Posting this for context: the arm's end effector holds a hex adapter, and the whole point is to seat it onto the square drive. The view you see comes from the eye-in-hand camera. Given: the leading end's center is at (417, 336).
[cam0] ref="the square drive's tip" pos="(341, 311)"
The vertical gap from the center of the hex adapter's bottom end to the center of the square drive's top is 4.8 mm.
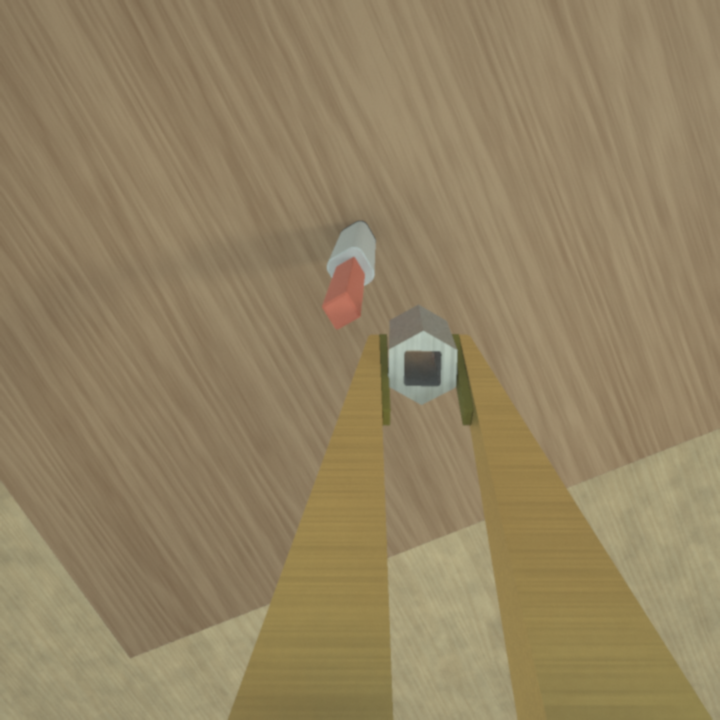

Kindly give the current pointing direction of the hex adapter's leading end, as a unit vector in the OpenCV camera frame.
[0.04, -0.29, 0.96]
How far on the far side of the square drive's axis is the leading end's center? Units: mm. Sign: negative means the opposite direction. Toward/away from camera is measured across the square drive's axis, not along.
6.9
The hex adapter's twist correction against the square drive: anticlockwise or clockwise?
The twist correction is anticlockwise.
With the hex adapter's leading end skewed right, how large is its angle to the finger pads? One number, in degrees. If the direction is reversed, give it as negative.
2.4
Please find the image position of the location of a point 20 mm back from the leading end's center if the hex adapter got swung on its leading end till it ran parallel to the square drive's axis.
(421, 356)
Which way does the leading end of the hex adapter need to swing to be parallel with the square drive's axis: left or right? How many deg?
1.1° left
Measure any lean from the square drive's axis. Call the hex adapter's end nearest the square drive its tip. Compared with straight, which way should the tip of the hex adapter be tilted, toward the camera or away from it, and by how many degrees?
Toward the camera, 1.5°
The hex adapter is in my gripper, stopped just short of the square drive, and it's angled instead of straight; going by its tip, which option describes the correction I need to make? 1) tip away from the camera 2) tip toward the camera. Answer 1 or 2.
2
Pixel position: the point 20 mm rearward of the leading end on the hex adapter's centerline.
(420, 354)
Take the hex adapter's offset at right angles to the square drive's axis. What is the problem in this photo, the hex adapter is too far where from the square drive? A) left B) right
B
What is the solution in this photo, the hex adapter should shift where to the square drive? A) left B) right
A
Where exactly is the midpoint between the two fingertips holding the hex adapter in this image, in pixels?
(418, 340)
